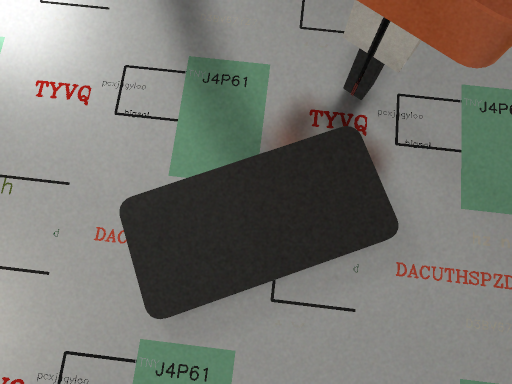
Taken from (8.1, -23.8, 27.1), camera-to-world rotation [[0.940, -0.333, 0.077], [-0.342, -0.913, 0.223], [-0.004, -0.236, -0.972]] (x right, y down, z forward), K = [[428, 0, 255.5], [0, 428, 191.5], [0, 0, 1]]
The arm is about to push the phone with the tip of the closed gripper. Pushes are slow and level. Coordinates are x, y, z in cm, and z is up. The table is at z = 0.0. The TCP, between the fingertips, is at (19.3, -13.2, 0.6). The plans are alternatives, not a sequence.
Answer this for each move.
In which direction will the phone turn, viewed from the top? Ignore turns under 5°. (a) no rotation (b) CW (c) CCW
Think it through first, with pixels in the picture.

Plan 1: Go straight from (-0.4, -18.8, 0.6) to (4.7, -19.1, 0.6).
Center of mass: (258, 218)
Path: (98, 266) to (180, 241)
The line of the push goes through the center of mass.
That leaves almost no lever to turn it.
Answer: a

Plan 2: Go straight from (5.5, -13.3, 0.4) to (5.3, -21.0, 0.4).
Center of mass: (258, 218)
Path: (164, 156) to (199, 267)
Looking along the push, its line passes 4.4 cm right of the center of mass.
Pushing on the right turns it counterclockwise.
Answer: c

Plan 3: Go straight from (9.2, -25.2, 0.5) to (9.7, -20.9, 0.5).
Center of mass: (258, 218)
Path: (283, 312) to (265, 242)
Looking along the push, its line passes 0.1 cm right of the center of mass.
That leaves almost no lever to turn it.
Answer: a
